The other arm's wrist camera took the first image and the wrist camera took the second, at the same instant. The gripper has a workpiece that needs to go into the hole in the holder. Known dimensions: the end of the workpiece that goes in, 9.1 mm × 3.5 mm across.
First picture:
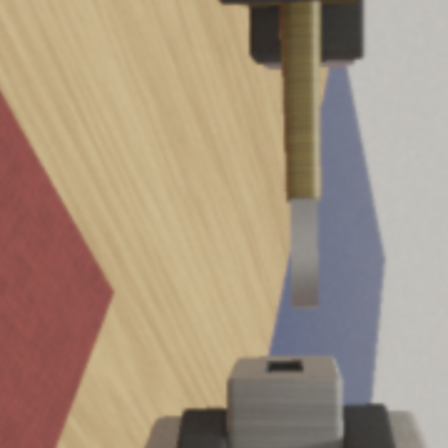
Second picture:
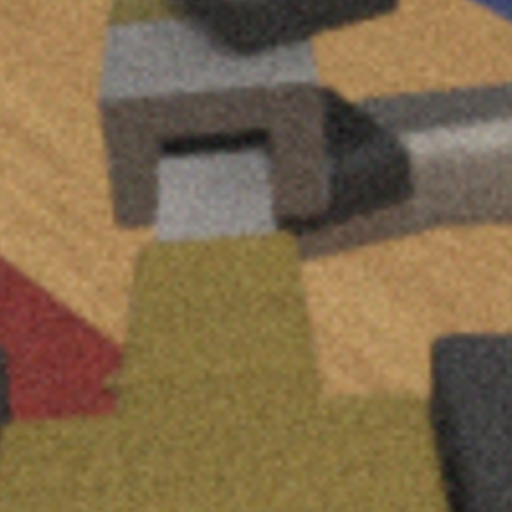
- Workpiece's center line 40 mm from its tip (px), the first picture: (298, 6)
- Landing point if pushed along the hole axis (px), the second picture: (214, 128)

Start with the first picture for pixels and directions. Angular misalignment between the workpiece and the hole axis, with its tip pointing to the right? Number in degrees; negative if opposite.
0
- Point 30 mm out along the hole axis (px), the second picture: (219, 353)
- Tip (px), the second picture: (215, 172)
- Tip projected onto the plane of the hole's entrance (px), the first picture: (305, 366)
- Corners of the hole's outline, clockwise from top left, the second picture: (158, 140), (267, 130), (271, 171), (163, 181)
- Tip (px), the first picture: (304, 305)
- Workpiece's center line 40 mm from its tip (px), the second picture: (221, 484)
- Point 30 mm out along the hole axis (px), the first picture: (280, 140)
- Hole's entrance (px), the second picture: (215, 156)
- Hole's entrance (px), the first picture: (284, 366)
